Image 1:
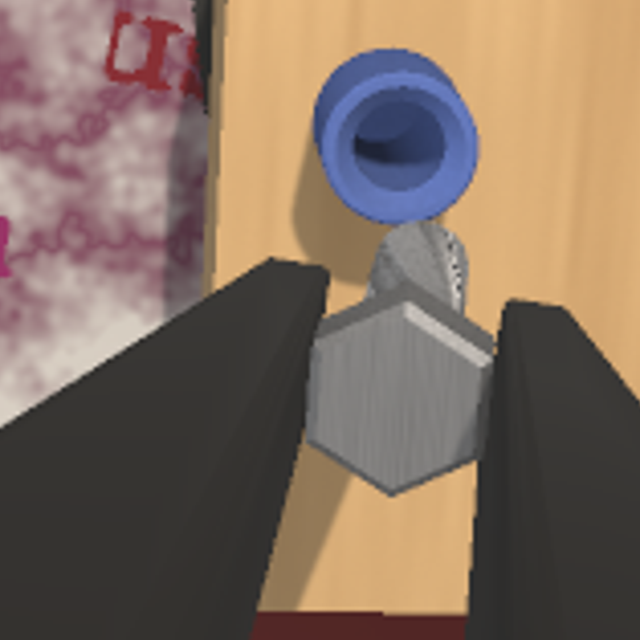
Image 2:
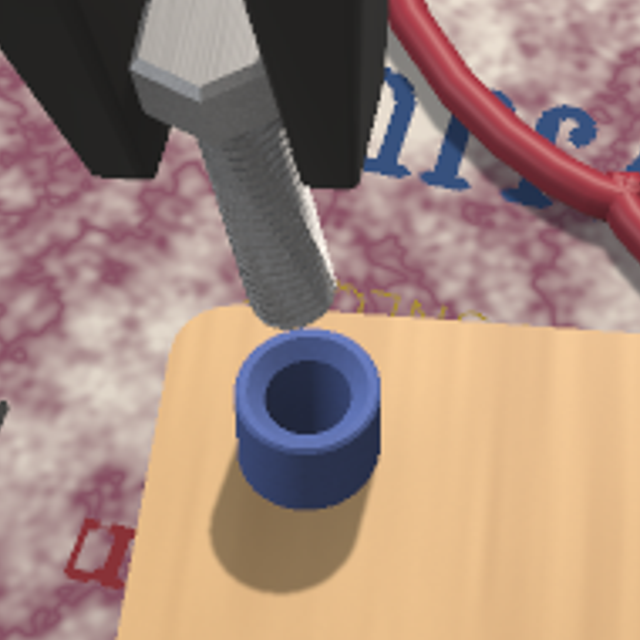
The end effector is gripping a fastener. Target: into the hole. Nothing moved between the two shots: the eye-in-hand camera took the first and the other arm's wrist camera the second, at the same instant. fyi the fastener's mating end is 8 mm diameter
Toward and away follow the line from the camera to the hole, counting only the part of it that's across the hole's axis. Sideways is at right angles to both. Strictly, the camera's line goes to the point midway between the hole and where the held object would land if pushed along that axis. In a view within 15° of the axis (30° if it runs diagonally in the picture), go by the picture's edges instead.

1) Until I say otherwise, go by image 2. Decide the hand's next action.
Tilt the fastener's rear end 9° right and 2° towards the camera, pivoting on its leading end. Shift the fastener 1.1 mm right and 4.2 mm away from the camera. Then slide it straight in.
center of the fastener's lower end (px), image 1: [421, 265]
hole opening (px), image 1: [401, 150]
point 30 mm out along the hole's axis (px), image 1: [442, 241]
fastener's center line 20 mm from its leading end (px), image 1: [409, 334]
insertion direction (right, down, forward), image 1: [-0.19, -0.33, 0.92]
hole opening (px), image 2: [307, 387]
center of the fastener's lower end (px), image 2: [293, 295]
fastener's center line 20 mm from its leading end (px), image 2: [251, 156]
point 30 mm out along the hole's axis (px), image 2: [303, 205]
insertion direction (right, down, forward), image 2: [-0.08, 0.68, 0.73]
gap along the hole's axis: 22.1 mm
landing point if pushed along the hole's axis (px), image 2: [297, 425]
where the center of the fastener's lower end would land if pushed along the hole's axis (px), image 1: [393, 196]
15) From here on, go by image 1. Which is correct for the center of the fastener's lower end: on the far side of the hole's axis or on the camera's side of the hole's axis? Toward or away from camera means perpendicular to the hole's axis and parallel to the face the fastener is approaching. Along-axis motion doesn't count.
far side
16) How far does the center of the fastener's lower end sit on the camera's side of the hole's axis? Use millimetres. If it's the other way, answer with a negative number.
-3.6
